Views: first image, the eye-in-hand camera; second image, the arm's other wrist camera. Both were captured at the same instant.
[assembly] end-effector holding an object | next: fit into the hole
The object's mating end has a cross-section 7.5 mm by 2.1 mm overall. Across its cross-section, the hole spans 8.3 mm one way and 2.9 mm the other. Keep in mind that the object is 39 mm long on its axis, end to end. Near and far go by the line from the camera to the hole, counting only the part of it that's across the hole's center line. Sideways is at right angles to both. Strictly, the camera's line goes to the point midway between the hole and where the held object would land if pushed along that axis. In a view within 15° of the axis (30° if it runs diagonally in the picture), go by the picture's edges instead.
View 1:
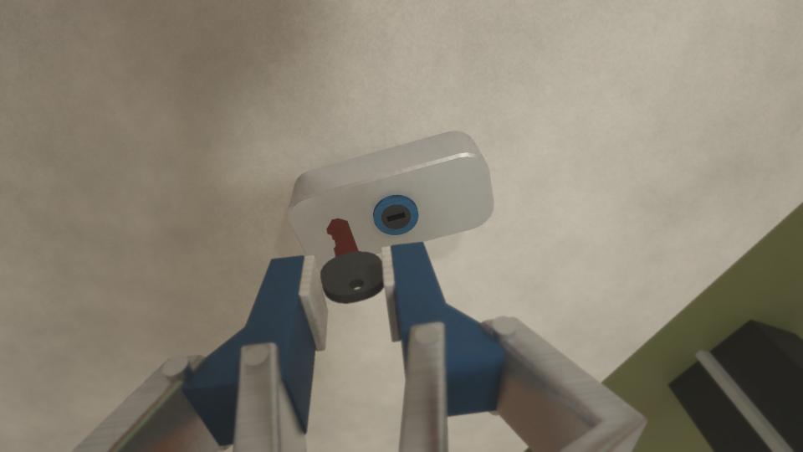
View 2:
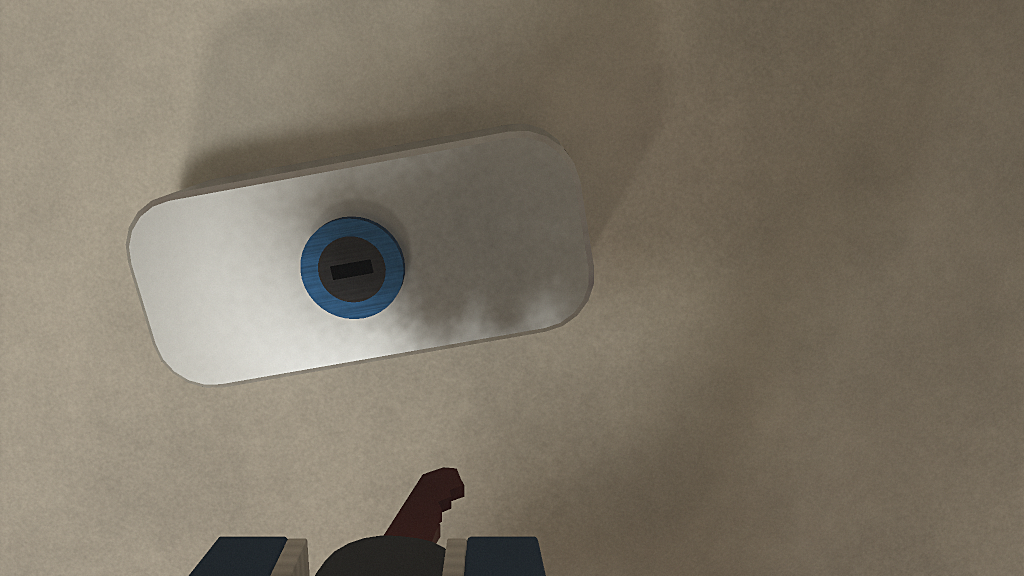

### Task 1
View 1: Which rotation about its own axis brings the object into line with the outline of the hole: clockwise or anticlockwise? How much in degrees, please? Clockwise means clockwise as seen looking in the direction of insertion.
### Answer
Anticlockwise, 10 degrees
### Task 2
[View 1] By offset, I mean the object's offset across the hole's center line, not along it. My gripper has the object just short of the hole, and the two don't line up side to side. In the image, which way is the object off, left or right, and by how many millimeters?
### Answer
Left, 23.6 mm
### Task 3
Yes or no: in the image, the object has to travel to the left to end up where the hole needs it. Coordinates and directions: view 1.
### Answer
No
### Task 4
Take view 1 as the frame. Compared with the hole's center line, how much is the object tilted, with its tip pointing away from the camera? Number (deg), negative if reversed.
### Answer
+3
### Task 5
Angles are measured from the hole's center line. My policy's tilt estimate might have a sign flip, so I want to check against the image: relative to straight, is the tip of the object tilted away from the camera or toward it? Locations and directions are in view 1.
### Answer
The tip is tilted away from the camera.
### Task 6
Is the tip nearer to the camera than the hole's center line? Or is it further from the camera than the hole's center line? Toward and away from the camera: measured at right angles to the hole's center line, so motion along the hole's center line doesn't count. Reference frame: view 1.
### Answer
Nearer
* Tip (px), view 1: (335, 221)
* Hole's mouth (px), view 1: (396, 217)
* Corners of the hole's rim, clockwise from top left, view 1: (386, 216), (404, 212), (405, 217), (388, 221)
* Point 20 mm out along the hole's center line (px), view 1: (400, 244)
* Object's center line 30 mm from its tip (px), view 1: (353, 275)
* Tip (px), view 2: (450, 473)
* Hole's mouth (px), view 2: (351, 269)
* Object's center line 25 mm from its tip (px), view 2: (399, 561)
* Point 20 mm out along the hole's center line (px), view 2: (330, 295)
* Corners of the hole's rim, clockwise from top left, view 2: (329, 266), (370, 259), (373, 272), (333, 280)
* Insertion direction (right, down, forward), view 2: [0.00, -0.25, 0.97]
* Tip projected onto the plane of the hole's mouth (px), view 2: (462, 391)
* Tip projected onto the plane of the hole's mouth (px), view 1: (338, 171)
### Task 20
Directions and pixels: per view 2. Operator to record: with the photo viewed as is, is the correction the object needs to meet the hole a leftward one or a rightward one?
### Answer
Leftward
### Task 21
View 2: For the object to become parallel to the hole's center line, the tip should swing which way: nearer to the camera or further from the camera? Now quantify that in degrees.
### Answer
Further, 6 degrees
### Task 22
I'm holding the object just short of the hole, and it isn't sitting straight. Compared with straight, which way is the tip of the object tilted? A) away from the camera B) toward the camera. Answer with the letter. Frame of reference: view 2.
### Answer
B
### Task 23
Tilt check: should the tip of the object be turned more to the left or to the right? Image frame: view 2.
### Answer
left
